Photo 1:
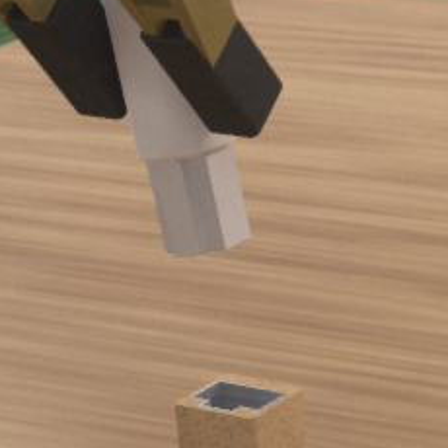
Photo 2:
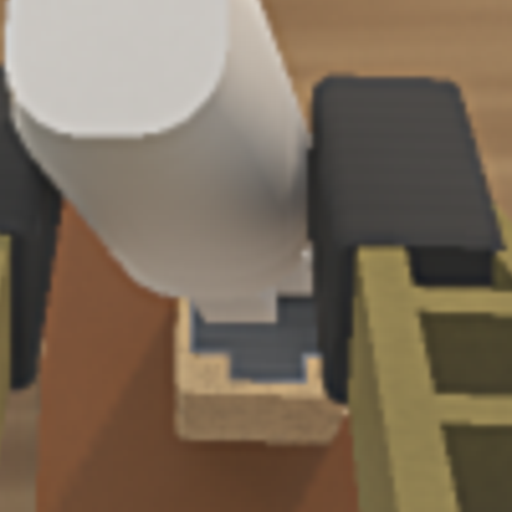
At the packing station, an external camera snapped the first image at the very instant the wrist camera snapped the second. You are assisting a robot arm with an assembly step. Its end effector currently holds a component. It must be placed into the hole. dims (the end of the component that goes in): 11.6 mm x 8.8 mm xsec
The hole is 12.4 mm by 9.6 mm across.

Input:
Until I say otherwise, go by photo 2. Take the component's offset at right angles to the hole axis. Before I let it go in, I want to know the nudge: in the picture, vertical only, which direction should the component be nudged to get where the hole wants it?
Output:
Up

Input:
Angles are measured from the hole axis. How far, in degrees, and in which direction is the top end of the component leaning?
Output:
10° to the left

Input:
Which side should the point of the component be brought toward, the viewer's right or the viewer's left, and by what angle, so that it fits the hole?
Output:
The viewer's left, 10°

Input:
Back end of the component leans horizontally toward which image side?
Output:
Left

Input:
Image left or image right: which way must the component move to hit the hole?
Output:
Image right

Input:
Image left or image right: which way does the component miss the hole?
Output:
Image left
